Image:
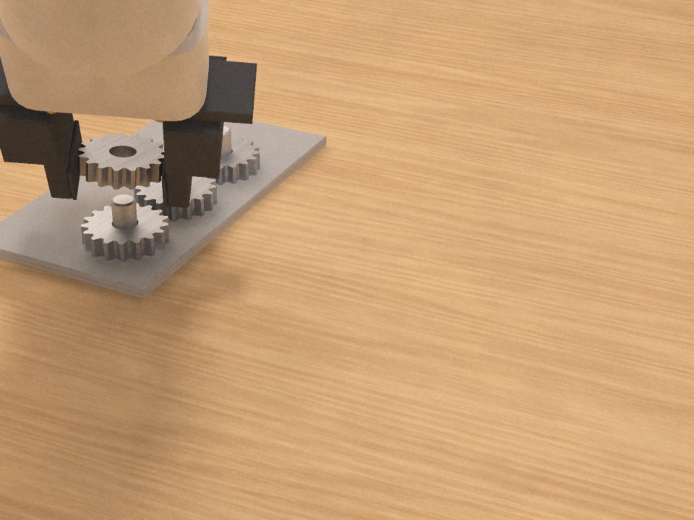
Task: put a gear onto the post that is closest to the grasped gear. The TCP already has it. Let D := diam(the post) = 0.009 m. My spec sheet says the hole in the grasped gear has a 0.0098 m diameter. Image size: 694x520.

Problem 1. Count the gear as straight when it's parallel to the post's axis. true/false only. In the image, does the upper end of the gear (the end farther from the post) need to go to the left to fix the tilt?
true
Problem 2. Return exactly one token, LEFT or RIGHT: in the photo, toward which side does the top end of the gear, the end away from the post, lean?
RIGHT
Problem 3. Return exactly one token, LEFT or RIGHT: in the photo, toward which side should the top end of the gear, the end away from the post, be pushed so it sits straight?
LEFT
